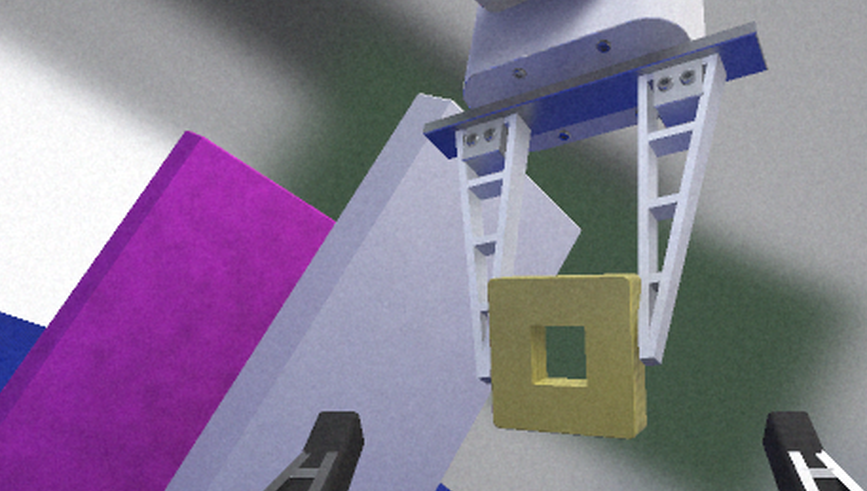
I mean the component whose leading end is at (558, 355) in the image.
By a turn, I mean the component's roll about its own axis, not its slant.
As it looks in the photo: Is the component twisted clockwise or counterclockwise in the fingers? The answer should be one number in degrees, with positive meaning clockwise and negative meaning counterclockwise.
8

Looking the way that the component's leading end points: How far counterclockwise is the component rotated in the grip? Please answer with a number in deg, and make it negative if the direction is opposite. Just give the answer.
8

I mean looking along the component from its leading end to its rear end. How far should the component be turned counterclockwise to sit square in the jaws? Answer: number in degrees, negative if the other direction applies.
8

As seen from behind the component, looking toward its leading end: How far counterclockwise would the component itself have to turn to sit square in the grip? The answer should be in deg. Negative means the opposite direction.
-8
